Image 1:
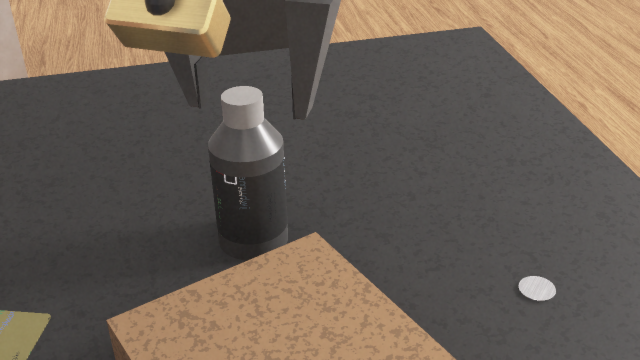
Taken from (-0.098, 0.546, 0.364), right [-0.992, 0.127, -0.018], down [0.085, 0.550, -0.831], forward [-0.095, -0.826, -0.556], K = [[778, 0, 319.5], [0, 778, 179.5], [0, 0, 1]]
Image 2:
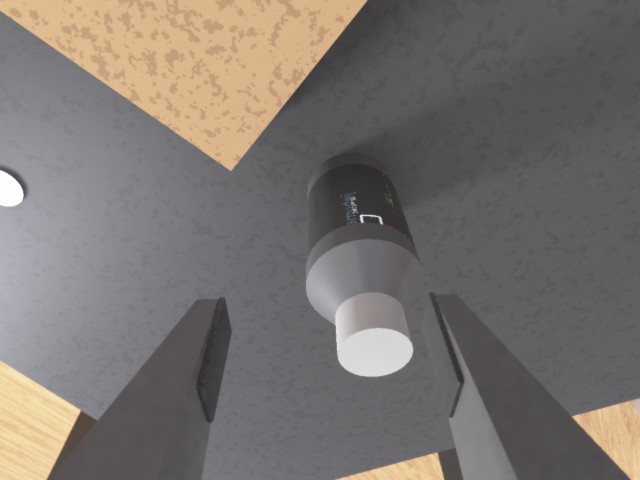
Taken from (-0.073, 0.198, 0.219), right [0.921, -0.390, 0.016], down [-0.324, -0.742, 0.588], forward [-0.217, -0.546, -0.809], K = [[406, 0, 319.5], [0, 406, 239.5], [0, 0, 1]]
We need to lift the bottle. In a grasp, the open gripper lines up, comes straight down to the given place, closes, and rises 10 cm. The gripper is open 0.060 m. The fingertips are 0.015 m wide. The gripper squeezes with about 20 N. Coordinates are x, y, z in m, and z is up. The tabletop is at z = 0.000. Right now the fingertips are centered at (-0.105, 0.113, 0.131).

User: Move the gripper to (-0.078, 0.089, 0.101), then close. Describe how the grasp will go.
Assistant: A finger catches its edge, and pushes it aside.

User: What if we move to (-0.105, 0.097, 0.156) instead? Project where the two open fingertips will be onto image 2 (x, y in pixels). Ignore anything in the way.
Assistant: (242, 415) and (458, 411)

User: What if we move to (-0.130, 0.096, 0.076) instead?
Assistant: (219, 263) and (351, 260)
